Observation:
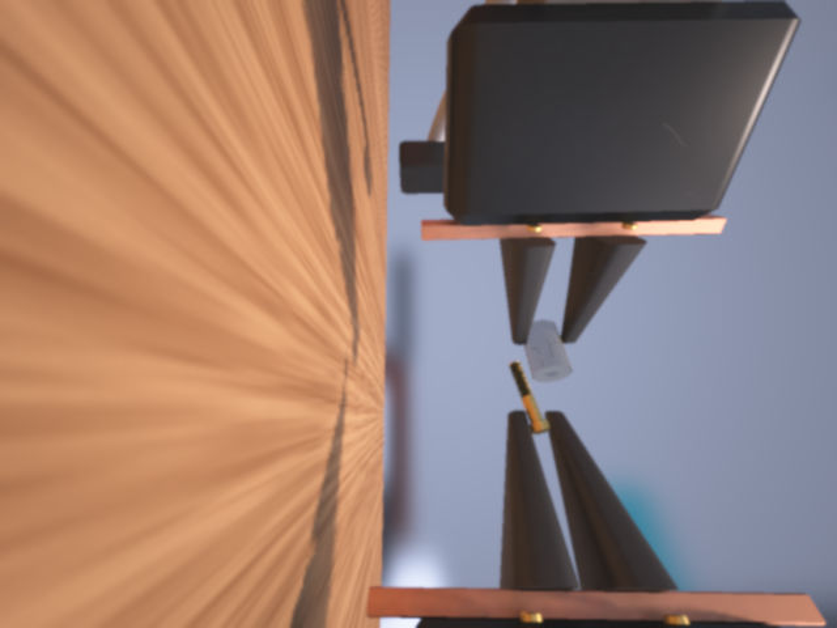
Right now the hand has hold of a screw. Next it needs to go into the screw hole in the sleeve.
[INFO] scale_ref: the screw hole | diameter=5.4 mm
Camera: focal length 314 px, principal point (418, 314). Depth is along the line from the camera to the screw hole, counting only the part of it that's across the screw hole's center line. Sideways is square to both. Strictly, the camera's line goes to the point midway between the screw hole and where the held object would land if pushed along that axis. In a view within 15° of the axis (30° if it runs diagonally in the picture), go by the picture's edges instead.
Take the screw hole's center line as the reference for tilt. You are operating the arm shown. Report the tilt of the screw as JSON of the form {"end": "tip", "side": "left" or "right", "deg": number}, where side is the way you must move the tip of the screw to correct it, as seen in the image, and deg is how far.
{"end": "tip", "side": "right", "deg": 7.0}

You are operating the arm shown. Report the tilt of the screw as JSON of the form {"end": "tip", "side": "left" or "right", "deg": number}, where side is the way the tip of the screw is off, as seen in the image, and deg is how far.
{"end": "tip", "side": "left", "deg": 7.0}

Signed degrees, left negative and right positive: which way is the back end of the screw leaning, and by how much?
+7.0°

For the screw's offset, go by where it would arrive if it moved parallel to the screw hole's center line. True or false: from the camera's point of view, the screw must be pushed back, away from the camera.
True

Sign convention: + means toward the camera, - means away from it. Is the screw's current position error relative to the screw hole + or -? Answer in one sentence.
The error is +.

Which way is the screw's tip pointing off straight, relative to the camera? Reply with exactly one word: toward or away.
toward

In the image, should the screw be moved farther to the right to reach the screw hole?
Yes
